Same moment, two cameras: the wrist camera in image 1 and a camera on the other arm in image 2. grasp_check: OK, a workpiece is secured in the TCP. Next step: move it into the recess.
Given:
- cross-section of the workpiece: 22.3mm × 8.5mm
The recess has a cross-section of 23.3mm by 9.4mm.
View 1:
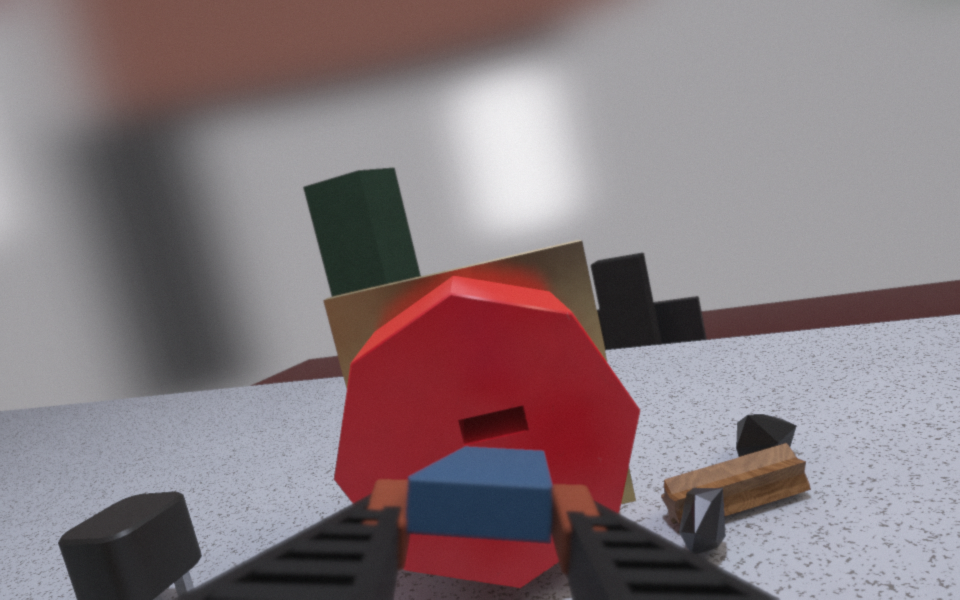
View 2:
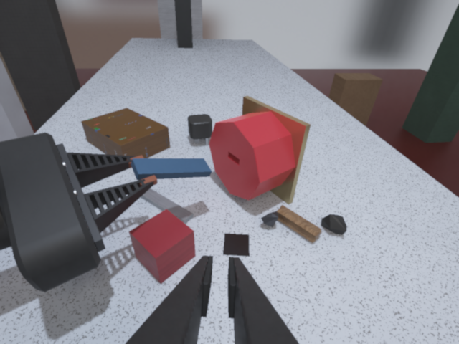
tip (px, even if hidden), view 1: [503, 463]
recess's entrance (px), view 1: [493, 425]
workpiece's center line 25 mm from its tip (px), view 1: [498, 472]
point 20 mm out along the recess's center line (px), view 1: [496, 446]
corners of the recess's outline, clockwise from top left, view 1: [458, 420], [523, 405], [529, 430], [464, 445]
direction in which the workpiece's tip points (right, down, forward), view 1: [0.10, 0.17, 0.98]
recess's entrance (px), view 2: [233, 158]
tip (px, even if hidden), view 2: [206, 167]
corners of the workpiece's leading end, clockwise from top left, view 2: [204, 159], [212, 171], [209, 176], [202, 163]
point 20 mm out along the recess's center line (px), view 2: [220, 163]
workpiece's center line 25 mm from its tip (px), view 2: [188, 167]
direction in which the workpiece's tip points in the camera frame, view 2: [0.77, -0.03, 0.63]
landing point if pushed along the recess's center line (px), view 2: [234, 157]
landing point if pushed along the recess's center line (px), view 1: [496, 418]

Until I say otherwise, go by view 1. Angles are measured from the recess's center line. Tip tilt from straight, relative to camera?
18° away from the camera.

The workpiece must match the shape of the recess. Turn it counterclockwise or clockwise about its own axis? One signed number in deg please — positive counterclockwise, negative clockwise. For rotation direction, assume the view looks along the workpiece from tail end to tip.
15

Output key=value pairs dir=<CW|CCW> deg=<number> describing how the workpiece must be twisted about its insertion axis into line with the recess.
dir=CCW deg=15

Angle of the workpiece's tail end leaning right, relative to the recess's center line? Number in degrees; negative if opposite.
-4

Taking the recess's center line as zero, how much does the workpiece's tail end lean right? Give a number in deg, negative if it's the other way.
-4

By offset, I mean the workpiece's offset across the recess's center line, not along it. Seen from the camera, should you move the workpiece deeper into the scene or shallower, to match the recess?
Deeper

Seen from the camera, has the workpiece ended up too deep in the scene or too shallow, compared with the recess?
Too shallow
